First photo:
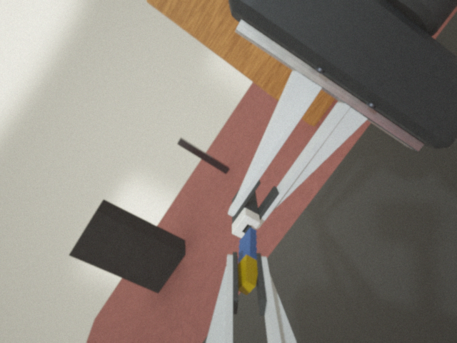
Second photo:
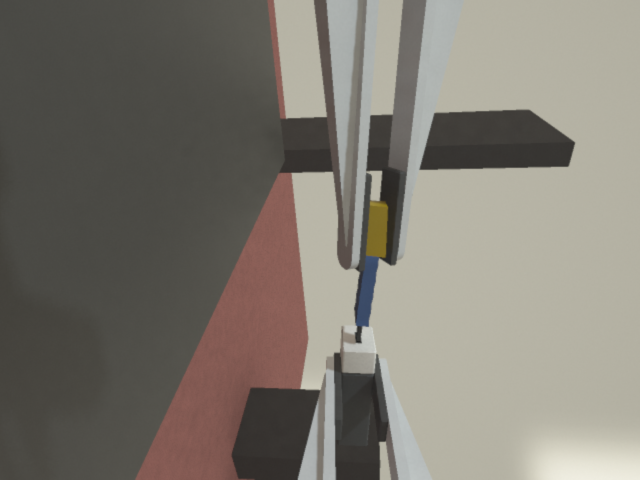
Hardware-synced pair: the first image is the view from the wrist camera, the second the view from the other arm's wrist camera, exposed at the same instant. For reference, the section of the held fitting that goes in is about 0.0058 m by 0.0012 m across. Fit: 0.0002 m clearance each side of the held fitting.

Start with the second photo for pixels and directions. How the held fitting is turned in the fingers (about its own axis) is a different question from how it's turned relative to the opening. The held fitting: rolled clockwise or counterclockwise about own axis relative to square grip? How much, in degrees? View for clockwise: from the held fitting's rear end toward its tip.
clockwise, 29 deg
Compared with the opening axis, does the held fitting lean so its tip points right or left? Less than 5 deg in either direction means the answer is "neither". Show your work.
Tip at [358, 336]
30 mm back along its center line: [370, 257]
If it were straight, that would be at [364, 257]
The difference has a component of 5.6 px right
At about 3.13 px/mm, that's 5.6 / 3.13 = 1.8 mm
Its rear end leans asin(1.8 / 30) = 3° that way, so its tip points left
So: neither
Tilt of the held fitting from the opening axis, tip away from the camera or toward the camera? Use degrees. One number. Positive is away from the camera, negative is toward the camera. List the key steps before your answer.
If it were straight, the held fitting would be seen about 56° from end-on
It's seen about 58° from end-on
Its rear end leans 58 - 56 = 2° away from the camera, so its tip points toward the camera
So: -2
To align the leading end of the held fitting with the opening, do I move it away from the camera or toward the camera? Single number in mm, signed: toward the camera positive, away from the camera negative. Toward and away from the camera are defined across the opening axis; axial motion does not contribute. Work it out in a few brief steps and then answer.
The second photo: tip at [358, 336], opening at [358, 337]
The first photo: tip at [248, 228], opening at [246, 228]
Let g be the gap along the axis, d the offset away from the second photo's camera, and s the offset to the right in the second photo
s ≈ 0.0 mm
In the second photo it looks 0.2 mm out along the axis: 0.83 g + 0.56 d = 0.2
In the first photo it looks 1.3 mm across the axis (right is positive): -0.67 d - 0.74 s = 1.3
Solving: g = 1.6 mm, d = -1.9 mm
So: -1.9
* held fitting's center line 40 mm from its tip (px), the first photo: [246, 275]
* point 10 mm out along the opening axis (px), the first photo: [246, 238]
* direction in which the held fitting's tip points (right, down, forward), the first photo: [0.08, -0.40, 0.91]
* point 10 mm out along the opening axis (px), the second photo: [360, 312]
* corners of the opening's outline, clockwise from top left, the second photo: [355, 332], [359, 332], [361, 342], [356, 342]
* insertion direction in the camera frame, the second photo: [-0.03, 0.94, 0.35]
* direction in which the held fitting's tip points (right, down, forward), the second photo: [-0.10, 0.94, 0.33]
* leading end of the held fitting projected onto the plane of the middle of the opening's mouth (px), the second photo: [357, 340]
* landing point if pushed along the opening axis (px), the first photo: [247, 226]
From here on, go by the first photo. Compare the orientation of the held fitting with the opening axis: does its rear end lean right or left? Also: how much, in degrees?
left, 4 deg
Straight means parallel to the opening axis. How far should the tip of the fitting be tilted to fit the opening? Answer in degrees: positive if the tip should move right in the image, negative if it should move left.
-4°
